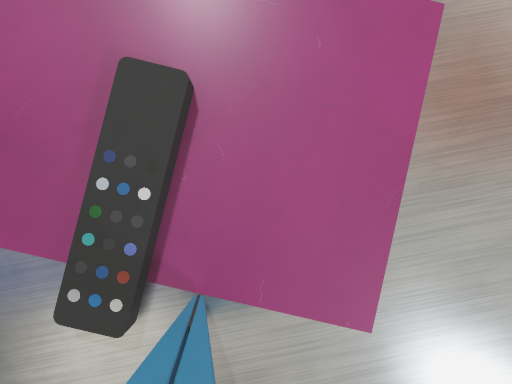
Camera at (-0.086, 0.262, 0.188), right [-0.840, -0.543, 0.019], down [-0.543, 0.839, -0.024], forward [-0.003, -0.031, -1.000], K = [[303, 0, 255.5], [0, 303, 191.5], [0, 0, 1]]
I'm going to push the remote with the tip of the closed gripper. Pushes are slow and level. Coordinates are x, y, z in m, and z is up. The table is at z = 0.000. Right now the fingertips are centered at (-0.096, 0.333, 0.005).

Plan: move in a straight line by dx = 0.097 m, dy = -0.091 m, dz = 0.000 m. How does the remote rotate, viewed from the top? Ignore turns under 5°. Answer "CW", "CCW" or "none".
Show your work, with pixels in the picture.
The push goes from (199, 307) to (148, 92).
In the picture, it goes mostly up.
The center of mass is at (127, 195).
The push's line passes right of the center of mass.
Pushing up, right of the center of mass, turns it counterclockwise.
Answer: CCW
